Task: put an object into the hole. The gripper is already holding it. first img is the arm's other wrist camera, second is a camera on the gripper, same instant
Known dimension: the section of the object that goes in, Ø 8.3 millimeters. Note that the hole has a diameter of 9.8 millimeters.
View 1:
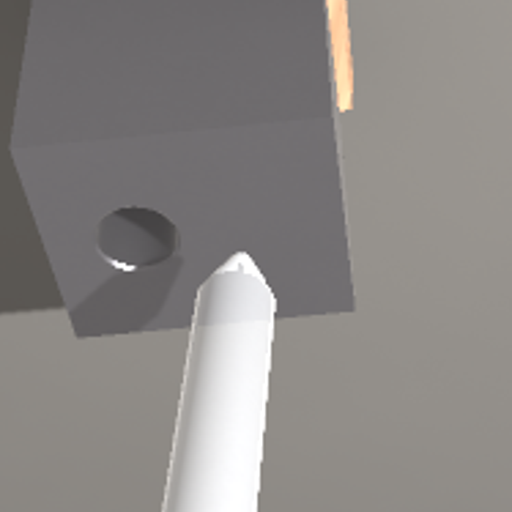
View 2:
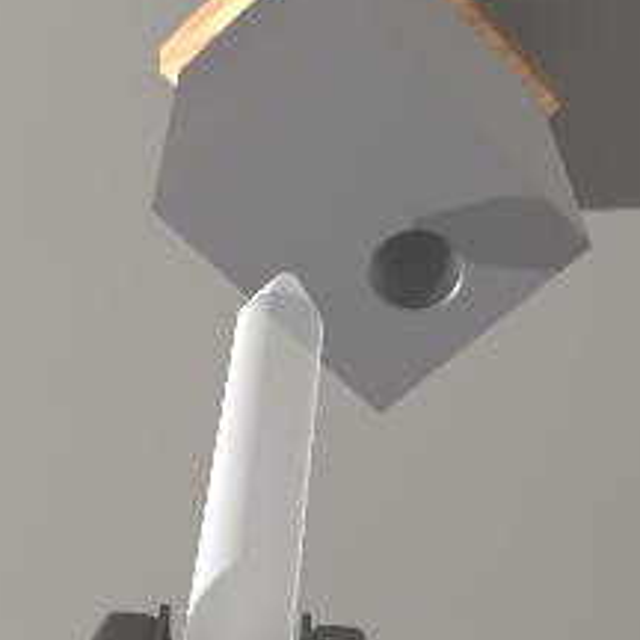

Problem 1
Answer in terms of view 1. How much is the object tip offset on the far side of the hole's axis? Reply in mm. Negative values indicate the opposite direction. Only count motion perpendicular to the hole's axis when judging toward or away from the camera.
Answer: -9.1
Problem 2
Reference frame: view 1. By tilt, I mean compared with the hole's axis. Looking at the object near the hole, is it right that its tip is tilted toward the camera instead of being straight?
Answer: No
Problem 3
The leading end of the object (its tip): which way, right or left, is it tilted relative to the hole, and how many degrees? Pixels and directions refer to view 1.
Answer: Right, 5°
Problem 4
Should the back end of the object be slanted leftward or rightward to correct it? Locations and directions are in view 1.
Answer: It should be slanted rightward.
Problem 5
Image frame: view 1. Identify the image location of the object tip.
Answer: (241, 260)
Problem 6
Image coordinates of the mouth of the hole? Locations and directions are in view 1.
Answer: (136, 239)
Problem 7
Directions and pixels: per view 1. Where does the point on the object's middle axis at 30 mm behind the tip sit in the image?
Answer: (217, 451)
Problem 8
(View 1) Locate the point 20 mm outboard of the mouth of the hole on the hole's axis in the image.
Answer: (129, 367)
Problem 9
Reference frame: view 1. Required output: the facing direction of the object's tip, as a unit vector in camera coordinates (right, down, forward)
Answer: [0.01, -0.67, 0.74]
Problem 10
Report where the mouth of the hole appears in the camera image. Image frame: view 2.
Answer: (416, 271)
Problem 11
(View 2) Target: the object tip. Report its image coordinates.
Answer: (286, 280)
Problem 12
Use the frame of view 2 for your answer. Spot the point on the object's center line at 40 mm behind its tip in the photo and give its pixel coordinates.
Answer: (247, 573)
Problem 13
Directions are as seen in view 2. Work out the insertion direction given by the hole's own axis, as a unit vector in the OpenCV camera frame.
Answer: [-0.07, -0.55, 0.83]
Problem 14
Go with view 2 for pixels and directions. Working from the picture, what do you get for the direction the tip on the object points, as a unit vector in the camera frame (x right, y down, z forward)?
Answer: [0.01, -0.67, 0.74]
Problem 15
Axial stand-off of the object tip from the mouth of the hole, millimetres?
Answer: 11.9 mm
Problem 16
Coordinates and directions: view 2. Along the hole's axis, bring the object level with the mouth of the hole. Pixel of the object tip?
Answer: (287, 229)
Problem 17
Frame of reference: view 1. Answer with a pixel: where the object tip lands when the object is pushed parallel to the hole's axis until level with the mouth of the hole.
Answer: (240, 187)
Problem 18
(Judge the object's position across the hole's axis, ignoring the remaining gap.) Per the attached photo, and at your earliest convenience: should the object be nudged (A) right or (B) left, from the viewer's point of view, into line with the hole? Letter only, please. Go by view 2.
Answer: A
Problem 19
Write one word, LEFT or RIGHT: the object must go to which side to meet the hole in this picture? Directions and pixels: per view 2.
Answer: RIGHT
